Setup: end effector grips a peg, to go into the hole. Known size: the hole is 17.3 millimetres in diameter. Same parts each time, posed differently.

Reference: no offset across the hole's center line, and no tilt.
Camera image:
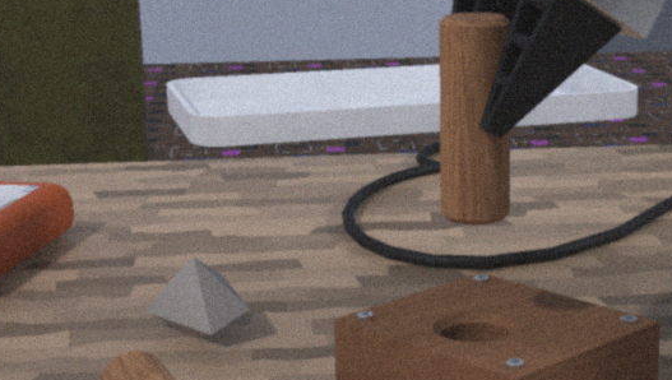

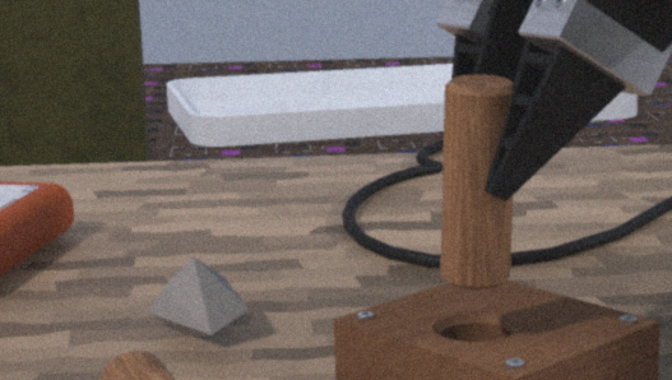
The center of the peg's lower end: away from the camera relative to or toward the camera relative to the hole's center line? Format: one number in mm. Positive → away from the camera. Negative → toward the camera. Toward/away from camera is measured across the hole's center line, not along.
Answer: -7.8

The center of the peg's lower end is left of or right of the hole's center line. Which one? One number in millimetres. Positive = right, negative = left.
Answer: -0.1

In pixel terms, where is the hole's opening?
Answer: (475, 327)

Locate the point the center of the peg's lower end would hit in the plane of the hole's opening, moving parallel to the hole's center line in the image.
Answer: (475, 337)
